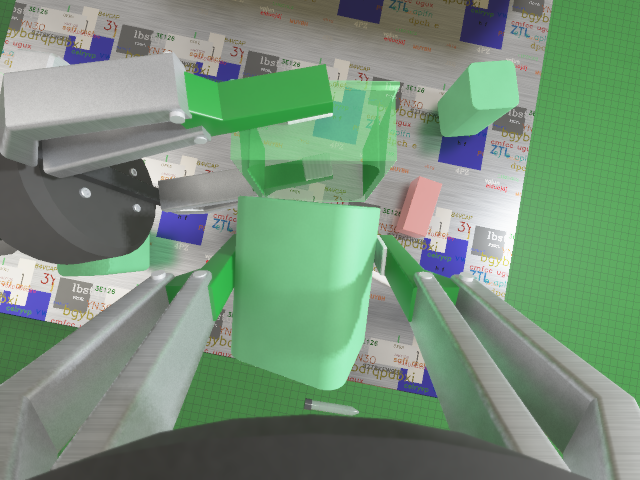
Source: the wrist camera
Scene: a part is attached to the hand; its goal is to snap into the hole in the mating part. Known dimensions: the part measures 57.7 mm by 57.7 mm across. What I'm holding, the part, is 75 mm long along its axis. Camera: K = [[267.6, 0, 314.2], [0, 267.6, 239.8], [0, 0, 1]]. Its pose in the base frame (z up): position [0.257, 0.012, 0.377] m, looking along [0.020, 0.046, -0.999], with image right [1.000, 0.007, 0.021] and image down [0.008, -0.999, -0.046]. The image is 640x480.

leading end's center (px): (315, 202)
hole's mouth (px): (313, 185)
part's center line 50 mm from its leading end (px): (306, 299)
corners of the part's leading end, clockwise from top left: (231, 194), (290, 199), (381, 208), (358, 206)
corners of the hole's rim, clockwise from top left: (242, 163), (385, 164), (360, 200), (266, 200)
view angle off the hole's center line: 72.3°
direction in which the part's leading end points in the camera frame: [0.09, -0.99, -0.15]
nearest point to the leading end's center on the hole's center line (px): (313, 204)
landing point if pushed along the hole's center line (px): (315, 182)
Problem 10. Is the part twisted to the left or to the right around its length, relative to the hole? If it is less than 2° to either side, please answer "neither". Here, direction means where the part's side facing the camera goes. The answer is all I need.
left
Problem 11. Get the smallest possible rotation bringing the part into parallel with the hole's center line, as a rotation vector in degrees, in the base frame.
[-15, 0, 4]
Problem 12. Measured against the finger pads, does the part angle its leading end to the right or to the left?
right
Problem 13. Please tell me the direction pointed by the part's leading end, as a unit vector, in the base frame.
[0.08, 0.98, 0.19]
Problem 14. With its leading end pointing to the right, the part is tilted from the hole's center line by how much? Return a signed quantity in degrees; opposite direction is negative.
+4.7
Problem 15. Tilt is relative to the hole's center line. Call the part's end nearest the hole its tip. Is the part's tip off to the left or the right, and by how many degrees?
The right, 4.7°
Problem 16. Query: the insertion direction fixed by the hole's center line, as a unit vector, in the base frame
[0.00, 1.00, -0.06]
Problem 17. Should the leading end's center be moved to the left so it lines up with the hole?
yes
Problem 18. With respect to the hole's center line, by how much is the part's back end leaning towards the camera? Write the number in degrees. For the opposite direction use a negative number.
-14.6
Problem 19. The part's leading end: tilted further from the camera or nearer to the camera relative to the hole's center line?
nearer
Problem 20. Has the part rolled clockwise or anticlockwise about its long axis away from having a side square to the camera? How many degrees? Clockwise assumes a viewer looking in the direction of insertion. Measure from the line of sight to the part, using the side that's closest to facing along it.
anticlockwise, 21.8°
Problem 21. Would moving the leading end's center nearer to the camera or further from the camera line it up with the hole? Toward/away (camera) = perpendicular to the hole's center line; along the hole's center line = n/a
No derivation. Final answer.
further
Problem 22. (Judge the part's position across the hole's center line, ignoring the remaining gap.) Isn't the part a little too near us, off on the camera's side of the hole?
Yes
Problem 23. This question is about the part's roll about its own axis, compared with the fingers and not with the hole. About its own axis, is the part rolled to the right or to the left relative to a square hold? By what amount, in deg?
left, 22.3°
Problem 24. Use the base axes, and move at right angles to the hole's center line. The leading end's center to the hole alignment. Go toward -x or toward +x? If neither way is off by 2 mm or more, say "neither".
neither
